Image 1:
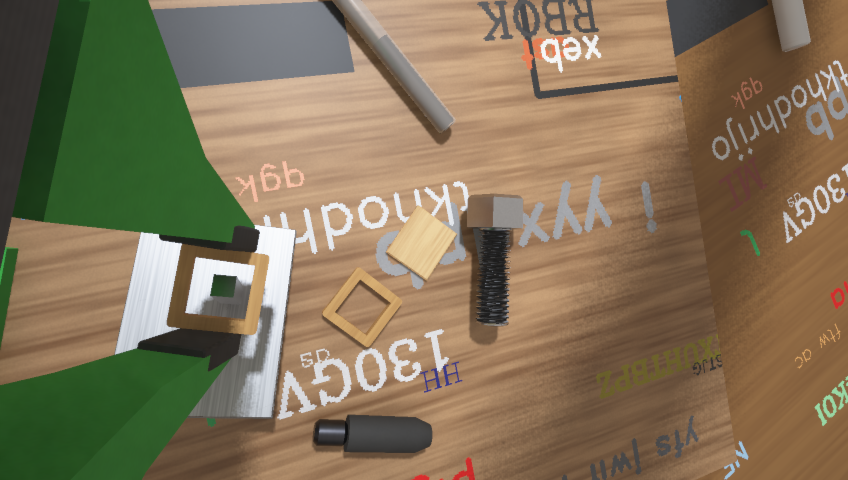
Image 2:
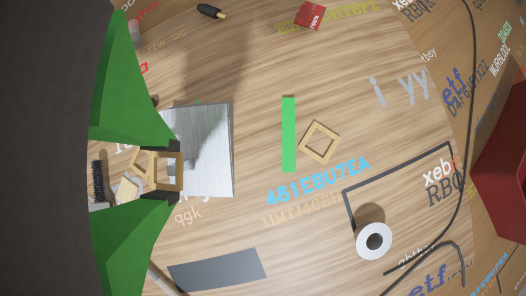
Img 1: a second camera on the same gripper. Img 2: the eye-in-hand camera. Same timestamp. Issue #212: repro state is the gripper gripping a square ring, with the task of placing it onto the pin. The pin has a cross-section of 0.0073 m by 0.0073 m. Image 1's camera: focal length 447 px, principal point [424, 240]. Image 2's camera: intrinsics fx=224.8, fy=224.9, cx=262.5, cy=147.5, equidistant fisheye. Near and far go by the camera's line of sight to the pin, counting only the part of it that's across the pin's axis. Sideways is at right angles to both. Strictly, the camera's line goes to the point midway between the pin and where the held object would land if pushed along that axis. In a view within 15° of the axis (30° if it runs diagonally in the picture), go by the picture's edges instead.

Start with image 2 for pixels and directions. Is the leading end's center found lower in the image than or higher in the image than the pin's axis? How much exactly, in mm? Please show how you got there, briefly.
Leading end at [167, 170], pin at [171, 171]
Gap along the axis ≈ 4.9 mm
Pushed straight on, it lands at [170, 169]
Its miss has a component of 1.9 px up in the image
Scale that way ≈ 1.4 px/mm
Offset = 1.9 / 1.4 = 1.4 mm
So: 1.4 mm higher
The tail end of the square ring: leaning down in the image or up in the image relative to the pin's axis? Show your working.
Leading end at [167, 170]
10 mm back along its center line: [159, 171]
If it were straight, that would be at [160, 174]
The difference has a component of 3.0 px up in the image
At about 1.53 px/mm, that's 3.0 / 1.53 = 2.0 mm
Its tail end leans asin(2.0 / 10) = 12° that way, so its leading end points down in the image
So: up
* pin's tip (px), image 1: [223, 285]
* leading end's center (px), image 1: [221, 288]
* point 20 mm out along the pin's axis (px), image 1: [215, 277]
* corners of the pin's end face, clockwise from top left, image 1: [213, 274], [236, 276], [233, 297], [209, 295]
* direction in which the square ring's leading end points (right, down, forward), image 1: [-0.32, 0.01, 0.95]
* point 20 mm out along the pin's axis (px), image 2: [156, 178]
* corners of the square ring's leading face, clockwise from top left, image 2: [153, 151], [184, 152], [183, 191], [152, 187]
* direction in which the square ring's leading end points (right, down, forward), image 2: [0.15, 0.05, 0.99]
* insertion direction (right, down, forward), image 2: [0.11, -0.15, 0.98]
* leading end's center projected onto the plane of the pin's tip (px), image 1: [222, 290]
